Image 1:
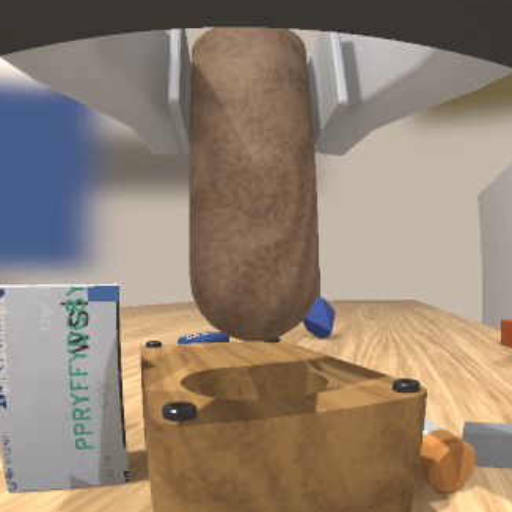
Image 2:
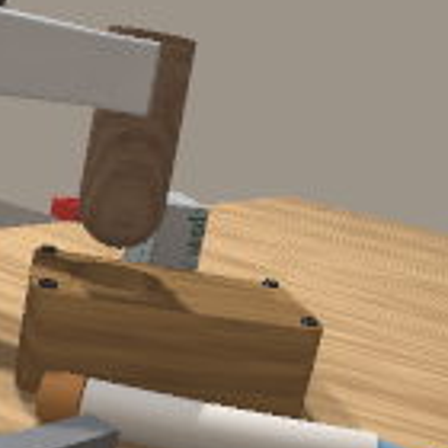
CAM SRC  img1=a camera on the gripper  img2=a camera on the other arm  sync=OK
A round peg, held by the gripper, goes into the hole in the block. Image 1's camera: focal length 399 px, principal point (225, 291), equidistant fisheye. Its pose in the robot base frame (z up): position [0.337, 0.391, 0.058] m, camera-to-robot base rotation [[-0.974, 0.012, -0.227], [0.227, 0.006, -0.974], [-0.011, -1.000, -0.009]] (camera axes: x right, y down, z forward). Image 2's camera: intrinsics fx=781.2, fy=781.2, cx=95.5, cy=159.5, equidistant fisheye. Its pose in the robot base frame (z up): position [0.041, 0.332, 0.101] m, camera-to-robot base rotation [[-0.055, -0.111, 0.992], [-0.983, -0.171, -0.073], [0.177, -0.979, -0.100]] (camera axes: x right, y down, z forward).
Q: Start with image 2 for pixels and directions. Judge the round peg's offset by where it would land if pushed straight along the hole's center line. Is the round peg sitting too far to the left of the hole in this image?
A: Yes
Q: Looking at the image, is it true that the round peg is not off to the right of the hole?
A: Yes
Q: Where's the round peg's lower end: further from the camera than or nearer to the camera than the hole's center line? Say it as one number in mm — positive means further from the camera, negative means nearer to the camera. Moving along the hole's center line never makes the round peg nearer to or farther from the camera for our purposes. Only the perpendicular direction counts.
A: 0.2
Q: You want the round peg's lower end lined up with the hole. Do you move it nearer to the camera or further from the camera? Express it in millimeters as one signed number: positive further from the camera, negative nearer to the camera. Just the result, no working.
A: -0.2
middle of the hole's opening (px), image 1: (254, 380)
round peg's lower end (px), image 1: (255, 340)
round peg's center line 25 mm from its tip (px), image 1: (253, 235)
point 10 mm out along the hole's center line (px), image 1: (254, 340)
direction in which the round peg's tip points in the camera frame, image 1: [0.01, 1.00, 0.01]
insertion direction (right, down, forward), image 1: [0.01, 1.00, 0.01]
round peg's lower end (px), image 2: (113, 246)
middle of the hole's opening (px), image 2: (113, 275)
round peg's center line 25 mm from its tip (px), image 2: (126, 177)
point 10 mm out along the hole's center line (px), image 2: (119, 248)
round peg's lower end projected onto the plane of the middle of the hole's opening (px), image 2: (108, 274)
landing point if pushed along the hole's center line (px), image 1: (255, 382)
